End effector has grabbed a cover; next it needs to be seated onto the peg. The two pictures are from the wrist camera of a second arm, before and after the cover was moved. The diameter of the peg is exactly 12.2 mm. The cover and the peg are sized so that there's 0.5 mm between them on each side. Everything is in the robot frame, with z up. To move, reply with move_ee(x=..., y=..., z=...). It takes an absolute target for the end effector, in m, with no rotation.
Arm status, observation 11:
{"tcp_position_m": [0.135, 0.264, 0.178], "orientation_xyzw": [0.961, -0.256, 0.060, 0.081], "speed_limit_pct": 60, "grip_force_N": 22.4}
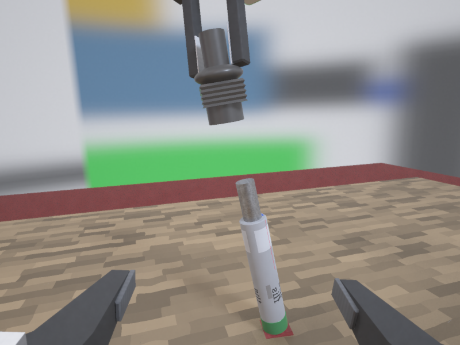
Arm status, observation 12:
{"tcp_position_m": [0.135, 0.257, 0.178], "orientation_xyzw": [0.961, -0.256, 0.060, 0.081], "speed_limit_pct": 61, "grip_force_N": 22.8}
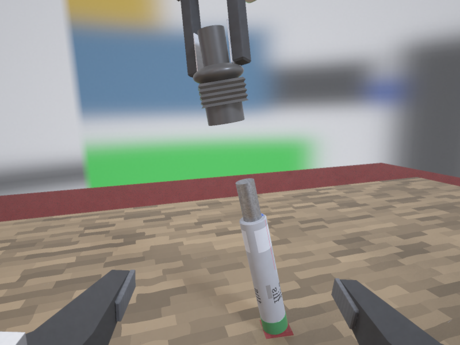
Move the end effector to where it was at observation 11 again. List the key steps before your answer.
Now at [0.135, 0.257, 0.178]
Move by [0.000, 0.007, 0.000]
x: 0.135 + 0.000 = 0.135
y: 0.257 + 0.007 = 0.264
z: 0.178 + 0.000 = 0.178
Final answer: move_ee(x=0.135, y=0.264, z=0.178)
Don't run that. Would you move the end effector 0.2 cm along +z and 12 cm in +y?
move_ee(x=0.135, y=0.377, z=0.180)
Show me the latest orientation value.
[0.961, -0.256, 0.060, 0.081]
